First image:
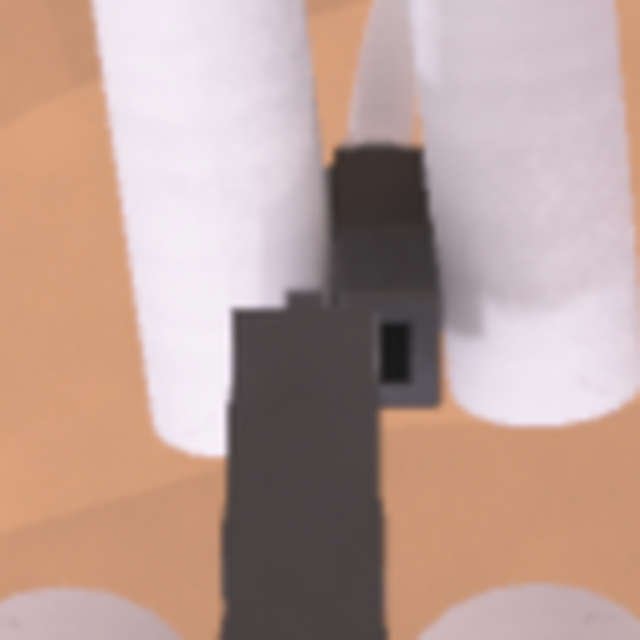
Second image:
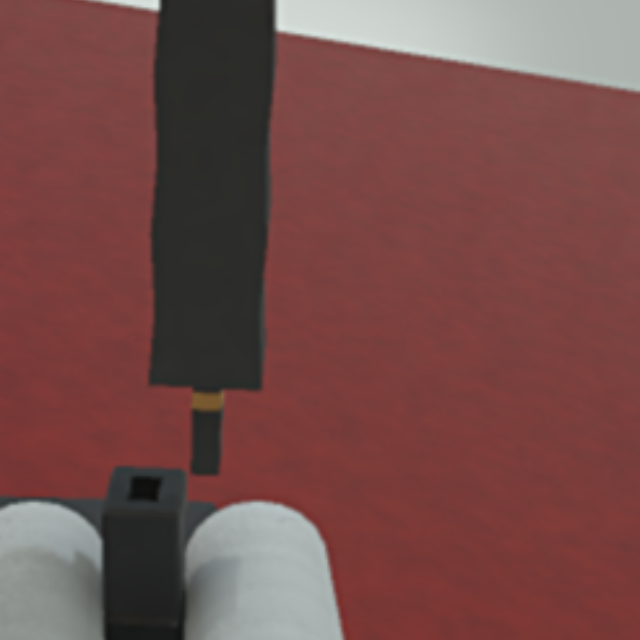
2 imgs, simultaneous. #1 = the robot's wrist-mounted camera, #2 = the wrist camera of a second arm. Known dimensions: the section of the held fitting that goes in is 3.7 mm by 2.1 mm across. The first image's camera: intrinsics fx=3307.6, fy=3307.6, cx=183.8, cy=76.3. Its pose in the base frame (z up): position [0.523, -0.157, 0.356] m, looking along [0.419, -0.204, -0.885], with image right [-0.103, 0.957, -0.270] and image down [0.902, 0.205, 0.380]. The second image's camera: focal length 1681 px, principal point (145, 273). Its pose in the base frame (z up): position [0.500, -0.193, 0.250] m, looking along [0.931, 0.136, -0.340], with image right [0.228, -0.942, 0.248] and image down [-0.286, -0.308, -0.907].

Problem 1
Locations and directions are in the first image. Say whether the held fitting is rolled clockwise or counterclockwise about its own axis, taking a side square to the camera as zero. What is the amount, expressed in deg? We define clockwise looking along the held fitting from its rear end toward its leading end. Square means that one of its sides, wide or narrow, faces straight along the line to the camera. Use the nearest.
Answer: 1 degree counterclockwise
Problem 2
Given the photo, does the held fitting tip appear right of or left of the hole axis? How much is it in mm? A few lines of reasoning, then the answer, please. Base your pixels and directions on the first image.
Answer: Leading end at (304, 316), hole at (391, 353)
Gap along the axis ≈ 4.5 mm
Pushed straight in, it lands at (303, 283)
Its miss has a component of 83.7 px left
Scale that way ≈ 17.52 px/mm
Offset = 83.7 / 17.52 = 4.8 mm
So: 4.8 mm left
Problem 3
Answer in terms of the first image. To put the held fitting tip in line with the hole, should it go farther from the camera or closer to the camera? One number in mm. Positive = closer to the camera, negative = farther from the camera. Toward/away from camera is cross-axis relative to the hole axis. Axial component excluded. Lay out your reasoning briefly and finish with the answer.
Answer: The first image: leading end at (304, 316), hole at (391, 353)
The second image: leading end at (206, 466), hole at (145, 487)
Let g be the gap along the axis, d the offset away from the first image's camera, and s the offset to the right in the first image
s ≈ -4.8 mm
In the first image it looks -2.4 mm out along the axis: 0.42 g + 0.91 d + 0.03 s = -2.4
In the second image it looks 1.6 mm out along the axis: 0.87 g + 0.49 d + 0.03 s = 1.6
Solving: g = 4.6 mm, d = -4.6 mm
So: -4.6
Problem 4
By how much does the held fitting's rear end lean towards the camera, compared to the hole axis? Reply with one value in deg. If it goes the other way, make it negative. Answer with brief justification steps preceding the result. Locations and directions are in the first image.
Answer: Leading end at (304, 316)
30 mm back along its center line: (304, 623)
If it were straight, that would be at (309, 578)
The difference has a component of 45.4 px farther from the camera
At about 18.71 px/mm, that's 45.4 / 18.71 = 2.4 mm
Its rear end leans asin(2.4 / 30) = 5° that way, so its leading end points closer to the camera
So: -5
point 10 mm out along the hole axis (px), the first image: (397, 431)
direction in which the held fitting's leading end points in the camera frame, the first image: [0.03, -0.42, 0.91]
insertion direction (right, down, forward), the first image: [0.03, -0.34, 0.94]
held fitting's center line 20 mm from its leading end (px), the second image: (213, 201)
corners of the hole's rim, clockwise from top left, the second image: (132, 474), (162, 476), (157, 501), (127, 499)
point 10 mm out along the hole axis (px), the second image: (144, 369)
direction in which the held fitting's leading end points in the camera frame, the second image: [-0.02, 0.96, 0.30]
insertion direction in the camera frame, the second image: [0.00, 0.93, 0.37]
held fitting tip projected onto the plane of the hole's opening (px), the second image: (205, 520)
